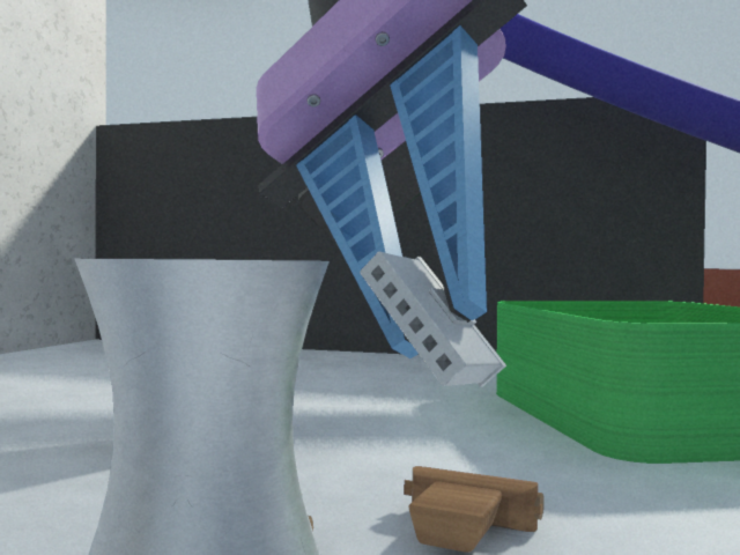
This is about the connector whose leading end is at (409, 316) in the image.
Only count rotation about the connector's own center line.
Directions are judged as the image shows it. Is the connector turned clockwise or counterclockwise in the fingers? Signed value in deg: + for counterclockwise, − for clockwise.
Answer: 12
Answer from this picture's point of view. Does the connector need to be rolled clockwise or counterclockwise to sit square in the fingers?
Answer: clockwise
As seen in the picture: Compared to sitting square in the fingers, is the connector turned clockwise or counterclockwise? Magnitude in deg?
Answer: counterclockwise, 12°
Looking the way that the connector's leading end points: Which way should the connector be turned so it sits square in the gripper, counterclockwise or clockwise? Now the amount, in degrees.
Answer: counterclockwise, 12°
